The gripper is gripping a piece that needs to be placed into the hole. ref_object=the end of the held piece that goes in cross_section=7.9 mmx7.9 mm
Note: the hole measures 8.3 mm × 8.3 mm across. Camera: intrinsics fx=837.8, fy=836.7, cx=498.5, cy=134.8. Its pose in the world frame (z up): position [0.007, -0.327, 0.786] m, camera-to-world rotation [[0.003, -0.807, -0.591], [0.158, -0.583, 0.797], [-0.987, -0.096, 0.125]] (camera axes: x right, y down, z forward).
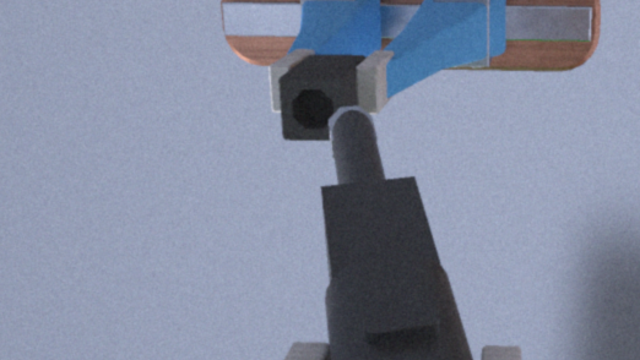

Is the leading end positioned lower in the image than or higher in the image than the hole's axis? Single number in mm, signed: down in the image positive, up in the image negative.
-1
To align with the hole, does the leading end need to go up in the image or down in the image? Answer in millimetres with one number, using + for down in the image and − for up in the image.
1
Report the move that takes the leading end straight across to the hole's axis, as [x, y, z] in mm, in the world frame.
[-0.7, -1.6, 10.1]
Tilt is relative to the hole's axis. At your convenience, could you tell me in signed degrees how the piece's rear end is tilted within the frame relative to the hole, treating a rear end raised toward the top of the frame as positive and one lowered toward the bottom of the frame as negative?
-13.9°
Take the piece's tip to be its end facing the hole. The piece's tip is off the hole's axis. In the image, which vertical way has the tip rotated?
Up
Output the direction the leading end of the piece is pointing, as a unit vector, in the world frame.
[-0.10, 0.91, 0.39]
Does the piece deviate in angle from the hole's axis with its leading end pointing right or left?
Left
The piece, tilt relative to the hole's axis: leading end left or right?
Left
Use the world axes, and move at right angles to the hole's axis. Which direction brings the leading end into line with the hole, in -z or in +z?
+z
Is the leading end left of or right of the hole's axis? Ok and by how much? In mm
10 mm right
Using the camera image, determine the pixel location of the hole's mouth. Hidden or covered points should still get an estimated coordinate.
(312, 109)
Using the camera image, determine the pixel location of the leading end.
(350, 124)
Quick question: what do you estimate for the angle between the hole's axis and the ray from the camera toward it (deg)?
20.1
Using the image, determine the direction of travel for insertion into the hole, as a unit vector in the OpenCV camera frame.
[0.03, -0.28, 0.96]
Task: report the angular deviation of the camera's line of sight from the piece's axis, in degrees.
29.5
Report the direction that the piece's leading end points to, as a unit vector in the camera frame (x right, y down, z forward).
[-0.24, -0.49, 0.83]
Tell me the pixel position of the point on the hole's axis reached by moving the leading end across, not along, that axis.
(295, 127)
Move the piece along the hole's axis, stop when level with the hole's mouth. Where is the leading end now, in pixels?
(363, 107)
